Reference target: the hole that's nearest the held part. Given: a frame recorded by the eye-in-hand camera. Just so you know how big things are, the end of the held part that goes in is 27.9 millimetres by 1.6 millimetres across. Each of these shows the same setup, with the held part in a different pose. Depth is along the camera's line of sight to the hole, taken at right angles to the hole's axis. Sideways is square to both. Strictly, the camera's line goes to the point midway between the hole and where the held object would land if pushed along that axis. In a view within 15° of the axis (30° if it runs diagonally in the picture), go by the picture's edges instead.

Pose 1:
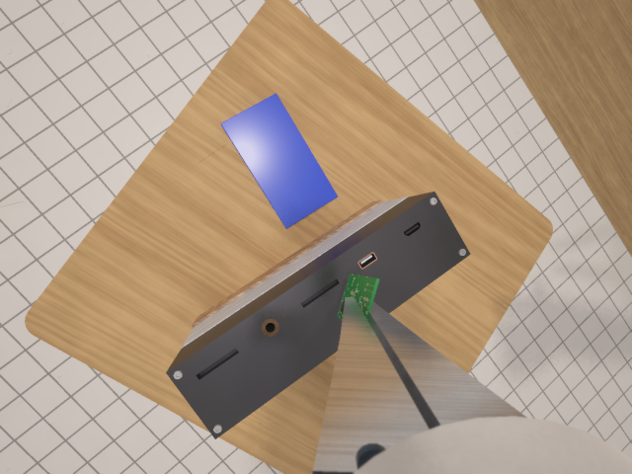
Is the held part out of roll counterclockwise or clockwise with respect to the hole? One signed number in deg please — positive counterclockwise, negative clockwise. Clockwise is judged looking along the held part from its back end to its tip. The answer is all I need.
39
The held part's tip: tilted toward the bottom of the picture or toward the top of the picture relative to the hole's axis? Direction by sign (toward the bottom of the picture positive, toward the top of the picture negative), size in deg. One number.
6
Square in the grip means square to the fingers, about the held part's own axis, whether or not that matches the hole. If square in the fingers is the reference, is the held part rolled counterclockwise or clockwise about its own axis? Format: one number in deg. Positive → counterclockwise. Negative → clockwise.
-15
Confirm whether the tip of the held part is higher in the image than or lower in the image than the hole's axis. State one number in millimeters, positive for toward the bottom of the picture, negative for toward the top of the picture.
-2.2
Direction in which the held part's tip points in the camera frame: [-0.12, 0.08, 0.99]

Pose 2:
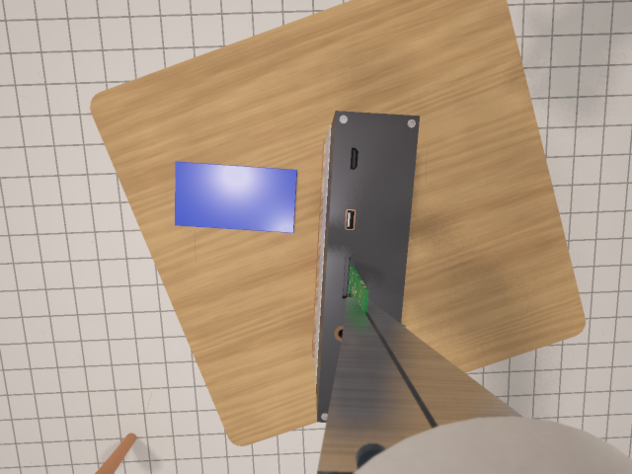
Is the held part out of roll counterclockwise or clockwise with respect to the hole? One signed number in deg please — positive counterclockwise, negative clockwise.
0
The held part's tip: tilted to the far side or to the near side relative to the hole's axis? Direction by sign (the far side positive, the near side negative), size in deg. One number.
0
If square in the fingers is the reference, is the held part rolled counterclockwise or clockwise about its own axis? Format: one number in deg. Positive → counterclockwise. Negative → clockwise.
0
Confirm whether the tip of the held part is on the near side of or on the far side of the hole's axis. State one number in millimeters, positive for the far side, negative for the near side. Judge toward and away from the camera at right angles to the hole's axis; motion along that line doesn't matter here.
0.0
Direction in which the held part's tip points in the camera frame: [-0.02, -0.12, 0.99]
